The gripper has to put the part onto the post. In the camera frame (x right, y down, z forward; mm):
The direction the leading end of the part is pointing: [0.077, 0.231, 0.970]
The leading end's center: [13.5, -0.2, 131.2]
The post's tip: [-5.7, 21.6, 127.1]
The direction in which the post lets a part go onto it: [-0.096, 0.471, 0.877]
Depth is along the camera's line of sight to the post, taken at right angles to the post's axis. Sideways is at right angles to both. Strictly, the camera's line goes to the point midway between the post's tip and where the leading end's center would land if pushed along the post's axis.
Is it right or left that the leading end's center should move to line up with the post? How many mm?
Left, 11.7 mm
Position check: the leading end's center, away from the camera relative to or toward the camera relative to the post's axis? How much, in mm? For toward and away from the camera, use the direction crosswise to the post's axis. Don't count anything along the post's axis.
Away, 25.5 mm
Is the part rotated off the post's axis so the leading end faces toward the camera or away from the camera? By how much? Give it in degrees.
Away, 17 degrees
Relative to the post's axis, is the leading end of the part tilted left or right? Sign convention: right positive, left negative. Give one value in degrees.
+5
